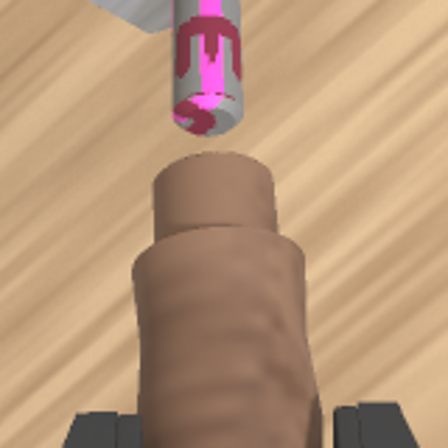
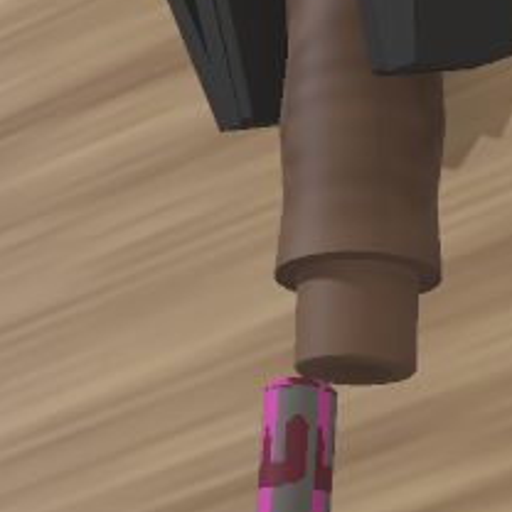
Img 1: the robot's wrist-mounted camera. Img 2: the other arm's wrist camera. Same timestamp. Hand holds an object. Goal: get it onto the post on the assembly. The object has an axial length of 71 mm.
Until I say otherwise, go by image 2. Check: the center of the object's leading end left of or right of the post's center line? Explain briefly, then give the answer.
Leading end at (355, 372), post at (301, 382)
Gap along the axis ≈ 2.1 mm
Pushed straight on, it lands at (353, 396)
Its miss has a component of 52.7 px right
Scale that way ≈ 11.63 px/mm
Offset = 52.7 / 11.63 = 4.5 mm
Answer: Right
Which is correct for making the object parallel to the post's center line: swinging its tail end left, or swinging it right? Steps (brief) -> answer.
Leading end at (355, 372)
20 mm back along its center line: (361, 153)
If it were straight, that would be at (368, 151)
The difference has a component of 7.0 px left
At about 11.23 px/mm, that's 7.0 / 11.23 = 0.6 mm
Its tail end leans asin(0.6 / 20) = 2° that way, so its leading end points right
Answer: Right
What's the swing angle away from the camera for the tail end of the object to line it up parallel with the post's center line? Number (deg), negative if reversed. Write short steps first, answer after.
Leading end at (355, 372)
20 mm back along its center line: (361, 153)
If it were straight, that would be at (368, 151)
The difference has a component of 2.8 px away from the camera
At about 4.11 px/mm, that's 2.8 / 4.11 = 0.7 mm
Its tail end leans asin(0.7 / 20) = 2° that way, so its leading end points towards the camera
Answer: -2
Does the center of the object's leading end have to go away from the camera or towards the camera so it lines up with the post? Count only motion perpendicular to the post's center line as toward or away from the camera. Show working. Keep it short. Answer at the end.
Image 2: leading end at (355, 372), post at (301, 382)
Image 1: leading end at (213, 182), post at (207, 122)
Let g be the gap along the axis, d the offset away from image 2's camera, and s the offset to the right in image 2
s ≈ 4.5 mm
In image 2 it looks 1.2 mm out along the axis: 0.98 g - 0.19 d = 1.2
In image 1 it looks 0.4 mm across the axis (right is positive): 0.73 d - 0.69 s = 0.4
Solving: g = 2.2 mm, d = 4.8 mm
Answer: Towards
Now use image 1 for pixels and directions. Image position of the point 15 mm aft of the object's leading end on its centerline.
(223, 339)
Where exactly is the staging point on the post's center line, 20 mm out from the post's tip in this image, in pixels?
(210, 339)
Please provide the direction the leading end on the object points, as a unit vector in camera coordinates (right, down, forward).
[-0.09, -0.80, 0.59]
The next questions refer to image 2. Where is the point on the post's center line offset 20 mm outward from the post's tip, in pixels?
(316, 151)
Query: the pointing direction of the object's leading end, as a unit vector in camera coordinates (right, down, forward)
[-0.03, 1.00, -0.09]
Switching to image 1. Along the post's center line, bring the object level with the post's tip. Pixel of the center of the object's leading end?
(212, 161)
